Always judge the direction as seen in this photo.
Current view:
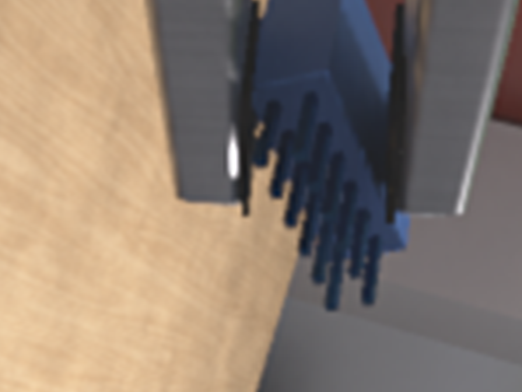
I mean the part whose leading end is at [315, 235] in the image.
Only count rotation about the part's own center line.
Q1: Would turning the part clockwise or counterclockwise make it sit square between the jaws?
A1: clockwise

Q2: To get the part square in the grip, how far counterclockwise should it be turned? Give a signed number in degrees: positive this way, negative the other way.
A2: -22.1
